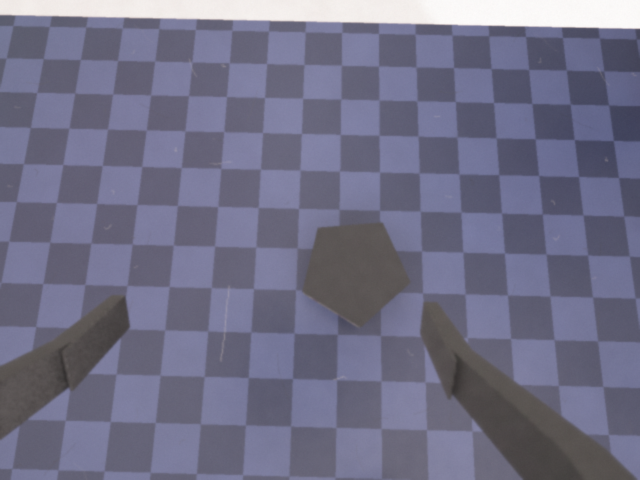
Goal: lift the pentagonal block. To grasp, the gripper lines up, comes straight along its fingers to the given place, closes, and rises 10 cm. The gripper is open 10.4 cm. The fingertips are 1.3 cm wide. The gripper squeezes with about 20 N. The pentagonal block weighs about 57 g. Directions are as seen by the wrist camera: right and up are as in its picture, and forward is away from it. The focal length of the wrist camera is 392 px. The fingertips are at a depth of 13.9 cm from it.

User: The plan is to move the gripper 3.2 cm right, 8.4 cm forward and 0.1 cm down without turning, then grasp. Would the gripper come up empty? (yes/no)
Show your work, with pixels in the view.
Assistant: Open fingertips: (256, 286) and (438, 290)
Their height above the table: 3.3 cm
Way in: clear.
Between the pads: nothing. They close 0.8 cm short of it.
Answer: yes

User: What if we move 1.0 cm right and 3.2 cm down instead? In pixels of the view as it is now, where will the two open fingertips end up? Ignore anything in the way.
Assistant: (155, 402) and (448, 409)

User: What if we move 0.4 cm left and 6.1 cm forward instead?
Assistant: (179, 289) and (382, 294)

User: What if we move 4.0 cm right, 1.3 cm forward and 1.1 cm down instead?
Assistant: (246, 333) and (514, 339)
